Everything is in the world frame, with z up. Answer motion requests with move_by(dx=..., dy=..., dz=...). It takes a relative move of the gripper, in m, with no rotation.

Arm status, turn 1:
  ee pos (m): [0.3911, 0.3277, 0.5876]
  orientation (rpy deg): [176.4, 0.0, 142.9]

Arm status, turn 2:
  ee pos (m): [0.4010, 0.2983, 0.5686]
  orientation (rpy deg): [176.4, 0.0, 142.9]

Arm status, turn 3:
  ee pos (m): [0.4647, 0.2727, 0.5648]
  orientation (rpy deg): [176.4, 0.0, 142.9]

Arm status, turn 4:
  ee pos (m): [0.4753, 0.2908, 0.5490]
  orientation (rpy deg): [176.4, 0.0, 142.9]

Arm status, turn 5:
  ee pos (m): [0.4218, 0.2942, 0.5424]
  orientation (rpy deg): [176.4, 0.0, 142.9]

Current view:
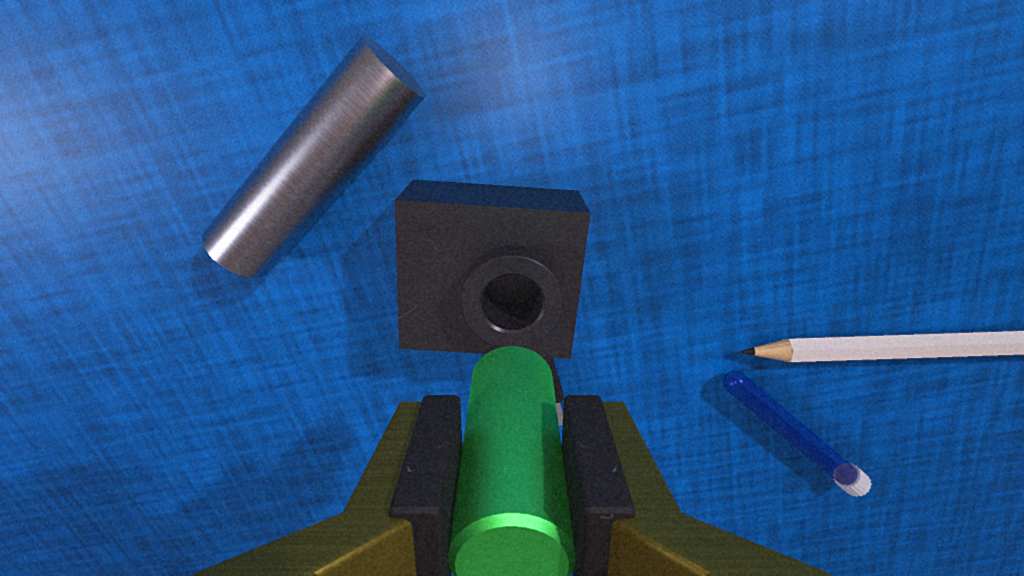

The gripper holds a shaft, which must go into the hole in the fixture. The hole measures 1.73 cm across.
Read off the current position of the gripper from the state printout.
[0.4218, 0.2942, 0.5424]

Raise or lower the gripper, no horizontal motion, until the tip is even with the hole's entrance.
move_by(dx=0.0000, dy=0.0000, dz=-0.0363)

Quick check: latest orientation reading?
[176.4, 0.0, 142.9]

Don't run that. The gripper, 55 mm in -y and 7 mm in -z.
move_by(dx=0.0000, dy=-0.0550, dz=-0.0070)
